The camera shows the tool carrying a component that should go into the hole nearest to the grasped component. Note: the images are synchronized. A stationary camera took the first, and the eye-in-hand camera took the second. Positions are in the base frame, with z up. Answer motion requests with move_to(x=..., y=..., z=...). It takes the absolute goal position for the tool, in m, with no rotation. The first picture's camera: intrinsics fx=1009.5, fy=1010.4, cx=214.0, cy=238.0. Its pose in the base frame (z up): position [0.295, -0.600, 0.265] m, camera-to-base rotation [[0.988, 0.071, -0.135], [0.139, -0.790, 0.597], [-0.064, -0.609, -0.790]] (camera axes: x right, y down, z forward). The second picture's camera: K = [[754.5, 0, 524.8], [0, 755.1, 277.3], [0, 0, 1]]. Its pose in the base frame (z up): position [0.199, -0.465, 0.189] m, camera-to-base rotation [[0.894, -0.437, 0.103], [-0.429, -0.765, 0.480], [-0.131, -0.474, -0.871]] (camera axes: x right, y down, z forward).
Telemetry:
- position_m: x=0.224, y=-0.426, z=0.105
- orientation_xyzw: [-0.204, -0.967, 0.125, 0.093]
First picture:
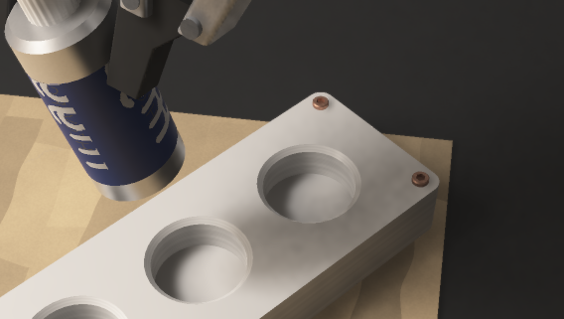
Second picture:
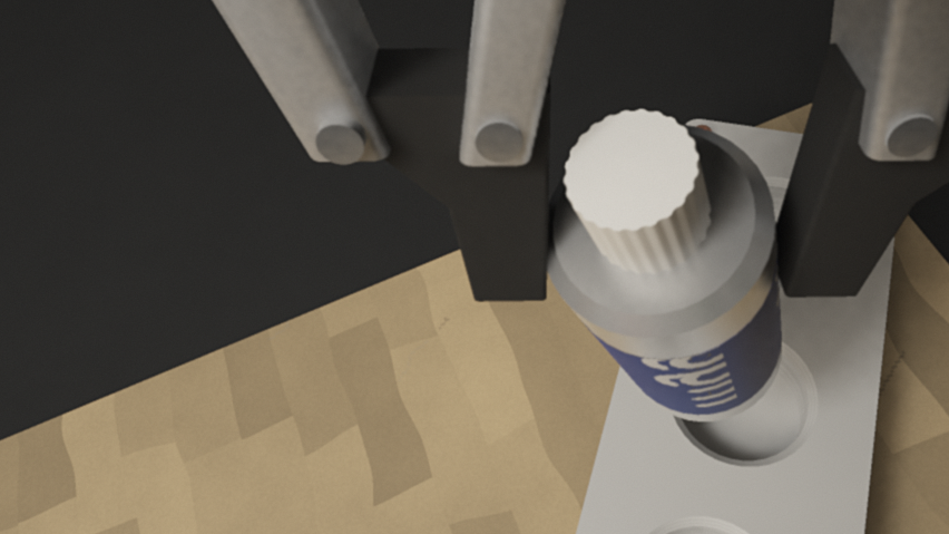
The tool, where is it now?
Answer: x=0.224, y=-0.426, z=0.105
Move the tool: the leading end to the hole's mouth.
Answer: move_to(x=0.237, y=-0.427, z=0.066)
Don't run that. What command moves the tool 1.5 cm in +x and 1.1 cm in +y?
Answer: move_to(x=0.239, y=-0.415, z=0.105)
